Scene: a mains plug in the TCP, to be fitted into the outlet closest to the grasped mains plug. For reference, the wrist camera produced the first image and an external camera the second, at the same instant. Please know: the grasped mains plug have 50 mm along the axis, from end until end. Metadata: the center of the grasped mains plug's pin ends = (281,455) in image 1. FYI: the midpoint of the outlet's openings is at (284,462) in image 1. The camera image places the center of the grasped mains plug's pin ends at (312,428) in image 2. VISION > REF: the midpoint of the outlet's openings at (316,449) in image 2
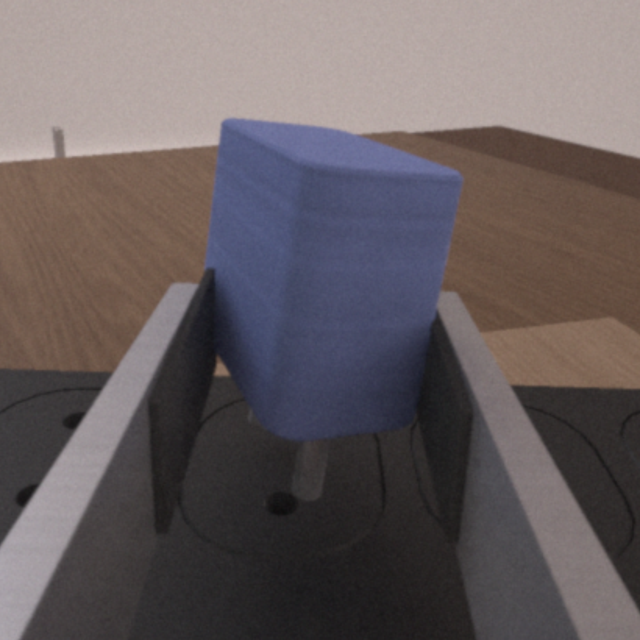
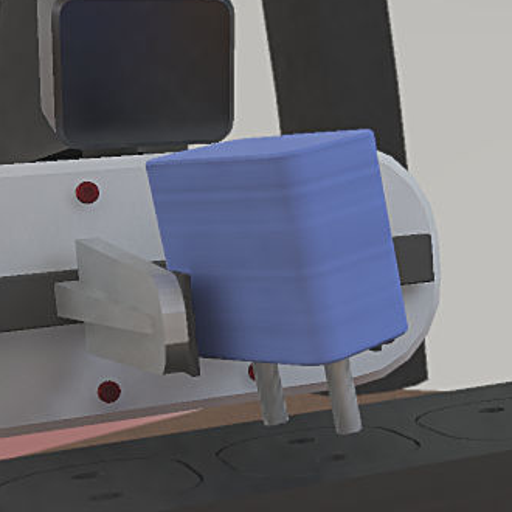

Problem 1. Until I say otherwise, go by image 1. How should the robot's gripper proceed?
Swing the mains plug's upper end 7 deg left and 4 deg toward the camera, pivoting on its lower end. Turn it 25 deg clockwise, as seen from its upper end. Shift the mains plug 2.7 mm away from the camera. Then push it straight in.
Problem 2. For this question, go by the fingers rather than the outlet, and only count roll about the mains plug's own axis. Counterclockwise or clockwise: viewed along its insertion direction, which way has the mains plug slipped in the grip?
It has slipped counterclockwise in the grip.
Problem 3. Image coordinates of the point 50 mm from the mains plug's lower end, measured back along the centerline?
(329,144)
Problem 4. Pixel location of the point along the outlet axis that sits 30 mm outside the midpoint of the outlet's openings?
(287,294)
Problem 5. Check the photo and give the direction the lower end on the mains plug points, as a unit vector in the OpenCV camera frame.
[-0.15, 0.96, 0.24]
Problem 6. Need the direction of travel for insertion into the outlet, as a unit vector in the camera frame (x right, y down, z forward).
[-0.03, 0.95, 0.31]
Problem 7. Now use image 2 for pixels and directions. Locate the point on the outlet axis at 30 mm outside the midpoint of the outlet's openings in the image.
(300,278)
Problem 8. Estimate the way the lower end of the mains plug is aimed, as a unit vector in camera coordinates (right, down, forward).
[0.15, 0.96, 0.22]
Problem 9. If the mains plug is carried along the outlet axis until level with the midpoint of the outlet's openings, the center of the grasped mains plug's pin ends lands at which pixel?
(314,446)
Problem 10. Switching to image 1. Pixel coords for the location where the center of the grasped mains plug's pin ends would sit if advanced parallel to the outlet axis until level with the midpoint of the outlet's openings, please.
(281,473)
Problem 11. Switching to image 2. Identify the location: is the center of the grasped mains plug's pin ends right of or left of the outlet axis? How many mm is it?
Left, 0.4 mm
